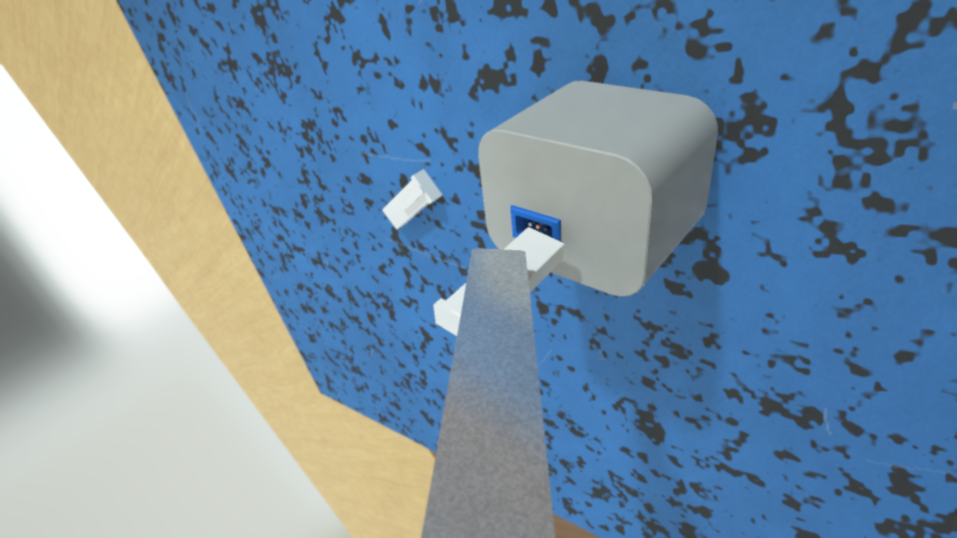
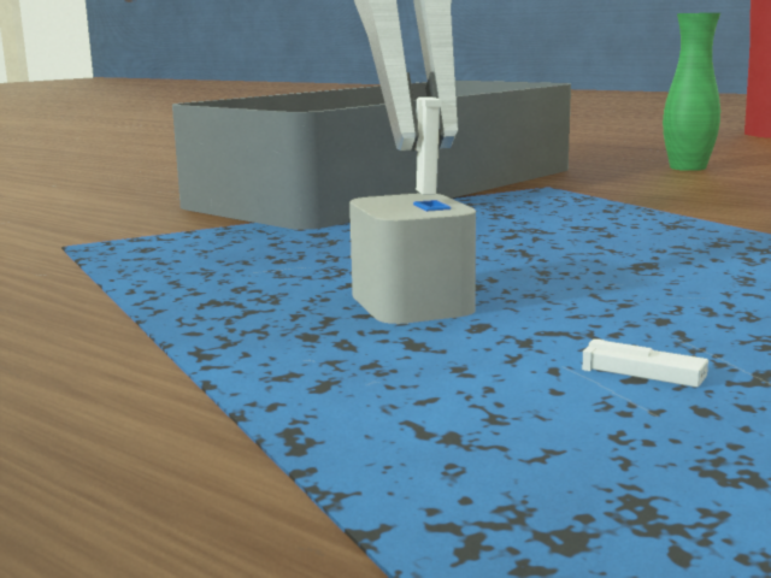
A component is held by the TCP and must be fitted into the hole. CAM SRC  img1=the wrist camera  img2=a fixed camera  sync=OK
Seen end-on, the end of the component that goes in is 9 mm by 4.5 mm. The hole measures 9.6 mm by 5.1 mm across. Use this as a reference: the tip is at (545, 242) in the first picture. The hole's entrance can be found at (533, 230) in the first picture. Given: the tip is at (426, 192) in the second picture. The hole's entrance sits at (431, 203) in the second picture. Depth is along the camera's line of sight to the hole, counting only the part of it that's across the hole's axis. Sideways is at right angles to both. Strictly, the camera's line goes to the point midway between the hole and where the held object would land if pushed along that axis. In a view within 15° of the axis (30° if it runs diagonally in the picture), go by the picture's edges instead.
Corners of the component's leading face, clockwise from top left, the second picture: (416, 190), (430, 190), (436, 194), (422, 194)
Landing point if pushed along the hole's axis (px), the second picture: (426, 201)
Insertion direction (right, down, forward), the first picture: [0.62, -0.51, 0.60]
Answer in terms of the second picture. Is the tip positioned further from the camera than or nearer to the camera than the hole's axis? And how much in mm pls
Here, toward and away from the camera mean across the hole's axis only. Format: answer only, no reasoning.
Further, 4.6 mm
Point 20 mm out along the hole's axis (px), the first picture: (475, 279)
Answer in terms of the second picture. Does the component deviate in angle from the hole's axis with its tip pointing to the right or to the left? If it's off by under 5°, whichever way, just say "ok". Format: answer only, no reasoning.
ok
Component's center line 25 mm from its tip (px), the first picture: (469, 314)
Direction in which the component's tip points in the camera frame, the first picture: [0.62, -0.55, 0.57]
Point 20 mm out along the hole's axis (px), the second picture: (431, 138)
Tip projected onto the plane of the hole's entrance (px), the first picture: (553, 236)
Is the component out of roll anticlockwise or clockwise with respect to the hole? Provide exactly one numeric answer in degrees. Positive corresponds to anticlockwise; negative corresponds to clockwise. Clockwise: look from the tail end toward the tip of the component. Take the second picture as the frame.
-8
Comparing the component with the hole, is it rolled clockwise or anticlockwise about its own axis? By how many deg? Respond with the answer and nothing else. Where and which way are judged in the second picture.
Clockwise, 8°
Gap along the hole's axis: 2.7 mm
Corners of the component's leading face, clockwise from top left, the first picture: (528, 226), (565, 243), (563, 259), (527, 242)
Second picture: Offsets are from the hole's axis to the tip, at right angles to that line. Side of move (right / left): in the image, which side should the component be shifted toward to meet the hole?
Right
